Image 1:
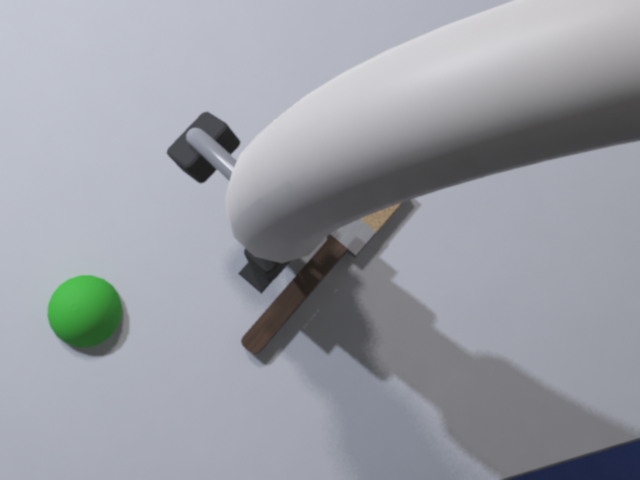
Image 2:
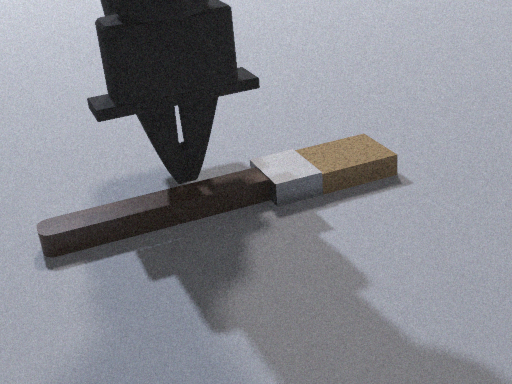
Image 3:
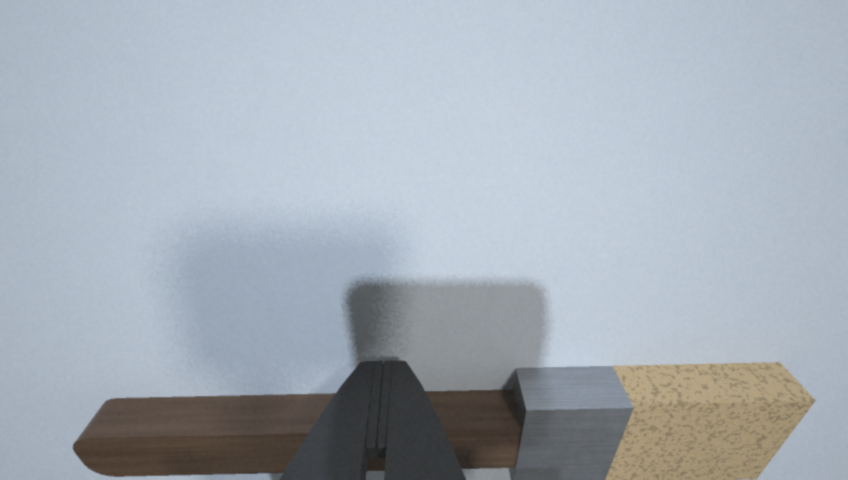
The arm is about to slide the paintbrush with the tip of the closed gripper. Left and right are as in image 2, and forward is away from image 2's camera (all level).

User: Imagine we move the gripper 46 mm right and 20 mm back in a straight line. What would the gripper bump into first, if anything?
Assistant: The paintbrush
